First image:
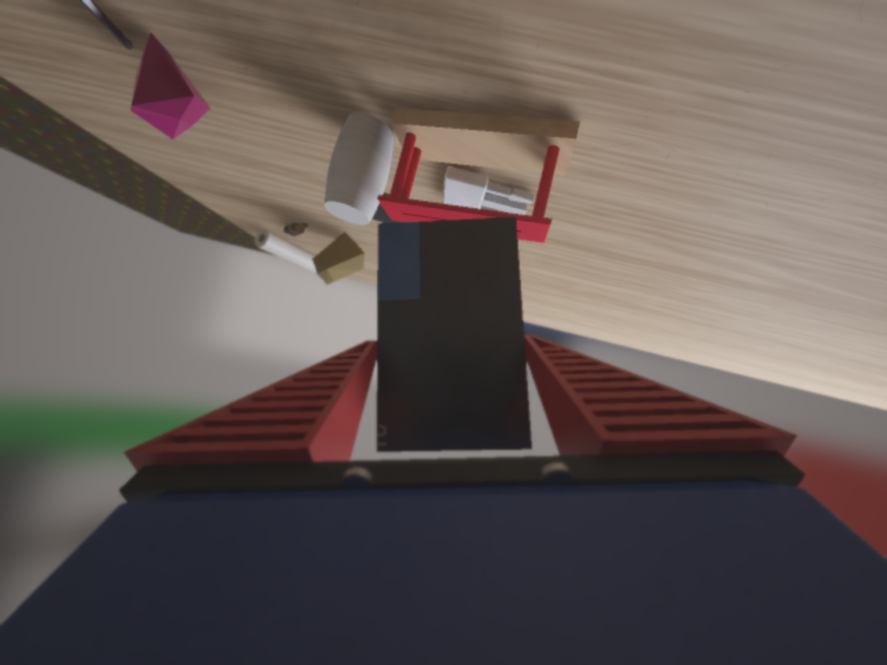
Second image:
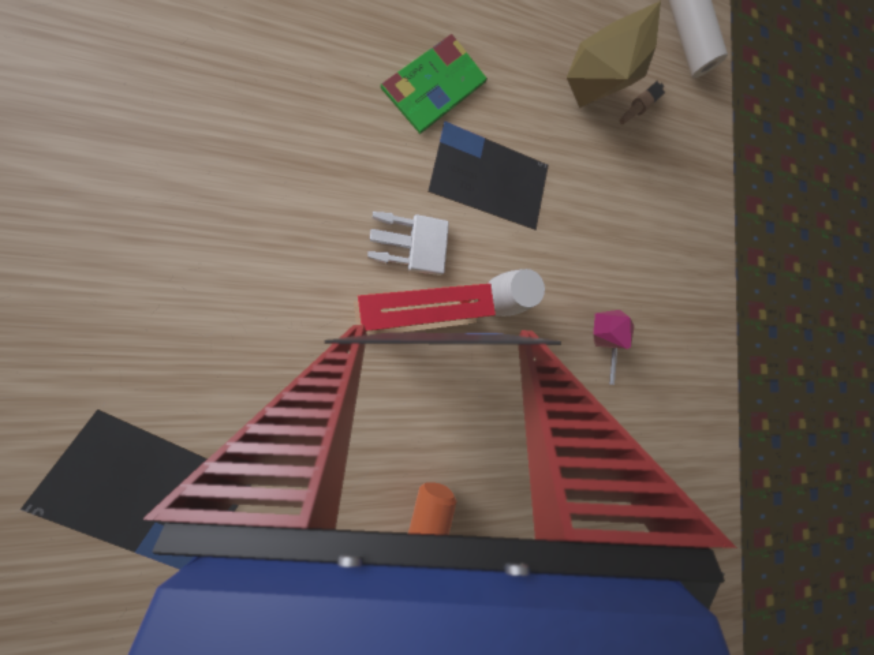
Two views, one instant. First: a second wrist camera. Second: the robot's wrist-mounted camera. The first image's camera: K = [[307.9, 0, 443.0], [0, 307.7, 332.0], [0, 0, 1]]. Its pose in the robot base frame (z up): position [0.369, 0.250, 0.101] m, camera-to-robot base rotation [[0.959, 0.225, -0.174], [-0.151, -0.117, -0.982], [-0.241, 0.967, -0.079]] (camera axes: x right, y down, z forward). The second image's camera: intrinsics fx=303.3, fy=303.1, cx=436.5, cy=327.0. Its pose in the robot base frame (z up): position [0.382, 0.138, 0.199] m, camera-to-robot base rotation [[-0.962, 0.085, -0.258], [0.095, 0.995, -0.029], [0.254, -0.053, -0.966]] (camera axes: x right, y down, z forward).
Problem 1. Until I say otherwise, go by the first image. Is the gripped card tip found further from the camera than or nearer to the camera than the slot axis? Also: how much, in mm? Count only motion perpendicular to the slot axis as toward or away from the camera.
14.9 mm nearer
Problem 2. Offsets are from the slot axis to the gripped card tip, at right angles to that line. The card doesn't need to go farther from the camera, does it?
Yes, it does.
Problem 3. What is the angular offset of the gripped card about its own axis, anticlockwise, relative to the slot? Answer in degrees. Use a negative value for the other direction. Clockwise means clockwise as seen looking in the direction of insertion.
-8
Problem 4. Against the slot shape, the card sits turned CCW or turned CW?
CW
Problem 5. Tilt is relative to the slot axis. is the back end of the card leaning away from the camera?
no
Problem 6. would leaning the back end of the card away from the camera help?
yes
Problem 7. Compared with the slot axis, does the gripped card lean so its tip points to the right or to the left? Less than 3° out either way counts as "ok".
left
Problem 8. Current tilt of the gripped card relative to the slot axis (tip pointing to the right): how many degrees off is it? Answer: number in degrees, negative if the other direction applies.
-15
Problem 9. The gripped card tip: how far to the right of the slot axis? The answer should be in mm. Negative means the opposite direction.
-5.2
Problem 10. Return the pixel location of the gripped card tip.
[446, 220]
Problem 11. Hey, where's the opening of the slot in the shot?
[458, 221]
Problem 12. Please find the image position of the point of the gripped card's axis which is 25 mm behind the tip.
[448, 281]
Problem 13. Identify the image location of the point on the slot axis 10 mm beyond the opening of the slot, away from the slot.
[453, 243]
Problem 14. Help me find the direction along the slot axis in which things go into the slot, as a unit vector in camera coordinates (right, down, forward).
[0.24, -0.97, 0.08]
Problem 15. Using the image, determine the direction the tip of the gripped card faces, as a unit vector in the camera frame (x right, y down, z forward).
[-0.03, -0.99, 0.15]
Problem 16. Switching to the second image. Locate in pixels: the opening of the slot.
[432, 305]
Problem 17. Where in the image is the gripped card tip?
[442, 333]
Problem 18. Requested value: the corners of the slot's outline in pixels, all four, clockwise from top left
[382, 308], [478, 298], [478, 301], [383, 312]
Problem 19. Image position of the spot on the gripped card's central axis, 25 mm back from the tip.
[442, 334]
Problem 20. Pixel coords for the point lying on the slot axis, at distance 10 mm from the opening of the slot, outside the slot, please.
[437, 302]
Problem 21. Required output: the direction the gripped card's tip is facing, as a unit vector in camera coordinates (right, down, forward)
[0.02, 0.00, 1.00]
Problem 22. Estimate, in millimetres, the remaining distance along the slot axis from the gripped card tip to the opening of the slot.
7.4 mm
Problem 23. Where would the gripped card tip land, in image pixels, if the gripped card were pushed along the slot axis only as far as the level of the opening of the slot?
[438, 334]
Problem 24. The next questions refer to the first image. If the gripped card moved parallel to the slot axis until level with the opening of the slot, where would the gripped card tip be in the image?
[450, 202]
